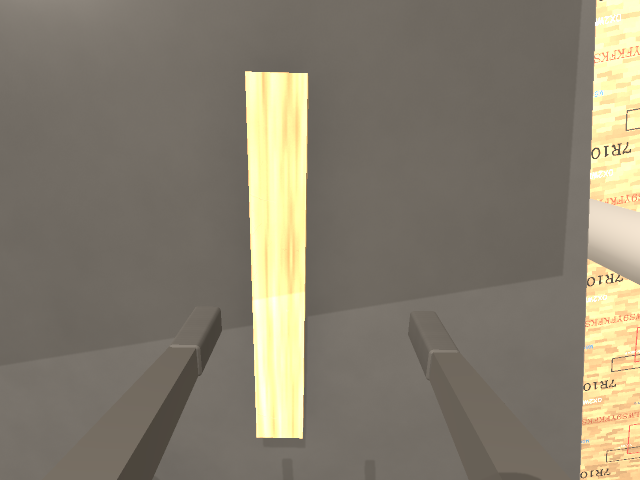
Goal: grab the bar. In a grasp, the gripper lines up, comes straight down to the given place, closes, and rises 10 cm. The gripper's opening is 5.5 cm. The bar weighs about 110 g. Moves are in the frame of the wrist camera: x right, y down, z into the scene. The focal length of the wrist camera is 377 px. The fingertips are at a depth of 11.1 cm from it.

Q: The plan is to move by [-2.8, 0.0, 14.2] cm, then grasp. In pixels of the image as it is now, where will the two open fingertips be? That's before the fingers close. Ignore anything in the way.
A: [235, 275] and [317, 277]

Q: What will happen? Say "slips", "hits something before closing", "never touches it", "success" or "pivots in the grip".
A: success
